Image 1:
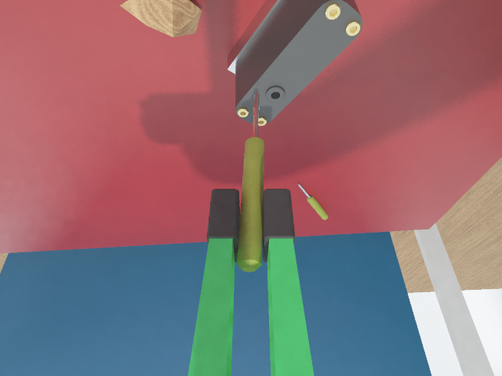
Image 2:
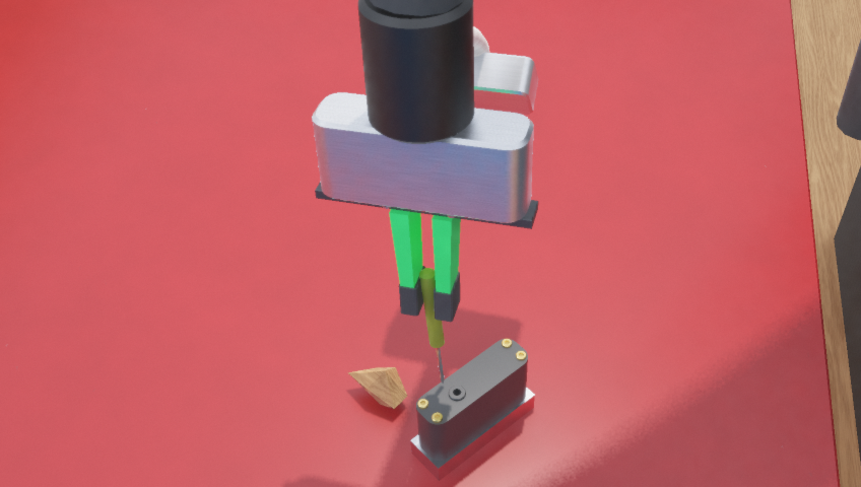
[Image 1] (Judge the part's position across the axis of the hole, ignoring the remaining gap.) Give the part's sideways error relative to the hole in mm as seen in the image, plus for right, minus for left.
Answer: -9 mm

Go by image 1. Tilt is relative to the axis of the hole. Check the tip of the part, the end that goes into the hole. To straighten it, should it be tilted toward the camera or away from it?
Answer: Toward the camera

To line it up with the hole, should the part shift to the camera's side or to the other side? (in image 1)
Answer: the other side

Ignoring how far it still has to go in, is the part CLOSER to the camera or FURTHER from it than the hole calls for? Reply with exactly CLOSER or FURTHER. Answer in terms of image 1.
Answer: CLOSER

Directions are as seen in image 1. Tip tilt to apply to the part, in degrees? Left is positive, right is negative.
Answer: +4°
